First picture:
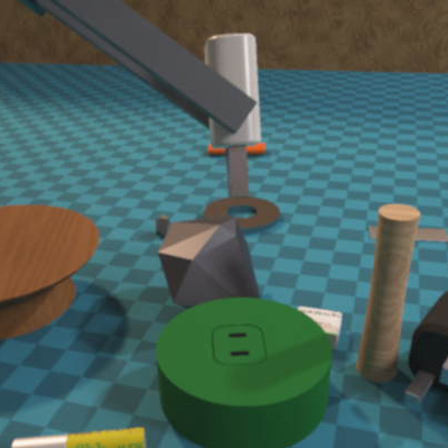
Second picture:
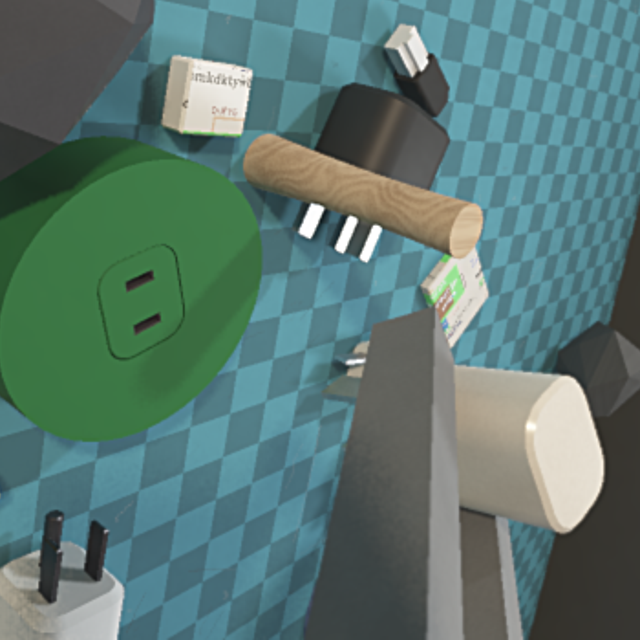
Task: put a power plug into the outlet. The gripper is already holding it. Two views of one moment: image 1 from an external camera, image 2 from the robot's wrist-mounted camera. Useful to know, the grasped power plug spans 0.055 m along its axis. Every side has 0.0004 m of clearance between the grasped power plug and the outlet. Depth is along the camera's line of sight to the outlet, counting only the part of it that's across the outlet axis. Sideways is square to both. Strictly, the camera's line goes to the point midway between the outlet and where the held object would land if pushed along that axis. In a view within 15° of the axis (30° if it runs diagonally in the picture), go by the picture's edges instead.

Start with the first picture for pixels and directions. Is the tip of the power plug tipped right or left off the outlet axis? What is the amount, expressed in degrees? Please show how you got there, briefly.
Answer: Tip at (238, 196)
50 mm back along its center line: (229, 55)
If it were straight, that would be at (238, 55)
The difference has a component of 8.6 px left
At about 2.93 px/mm, that's 8.6 / 2.93 = 2.9 mm
Its back end leans asin(2.9 / 50) = 3° that way, so its tip points right
Answer: Right, 3°
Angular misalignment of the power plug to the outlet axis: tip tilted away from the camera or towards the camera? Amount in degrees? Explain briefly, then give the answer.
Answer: If it were straight, the power plug would be seen about 67° from end-on
It's seen about 88° from end-on
Its back end leans 88 - 67 = 21° away from the camera, so its tip points towards the camera
Answer: Towards, 21°
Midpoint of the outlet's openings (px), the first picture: (238, 344)
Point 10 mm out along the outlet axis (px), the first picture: (238, 324)
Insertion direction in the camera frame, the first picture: [0.04, 0.86, 0.50]
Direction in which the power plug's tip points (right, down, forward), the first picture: [0.07, 0.99, 0.15]
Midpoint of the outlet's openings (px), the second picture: (143, 302)
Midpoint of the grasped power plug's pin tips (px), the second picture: (342, 413)
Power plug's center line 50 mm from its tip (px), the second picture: (544, 449)
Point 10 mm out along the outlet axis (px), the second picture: (168, 316)
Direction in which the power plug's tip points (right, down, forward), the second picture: [-0.74, 0.07, 0.67]
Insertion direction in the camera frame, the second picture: [-0.81, -0.26, 0.53]
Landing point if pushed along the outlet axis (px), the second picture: (143, 302)
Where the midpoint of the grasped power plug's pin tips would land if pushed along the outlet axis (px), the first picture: (238, 344)
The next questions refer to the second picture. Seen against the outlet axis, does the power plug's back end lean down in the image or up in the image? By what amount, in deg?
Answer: Up, 12°
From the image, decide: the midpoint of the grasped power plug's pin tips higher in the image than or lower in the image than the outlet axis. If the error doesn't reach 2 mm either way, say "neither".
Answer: neither
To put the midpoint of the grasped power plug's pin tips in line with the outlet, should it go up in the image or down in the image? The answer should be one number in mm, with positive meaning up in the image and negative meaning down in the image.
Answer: 0.0
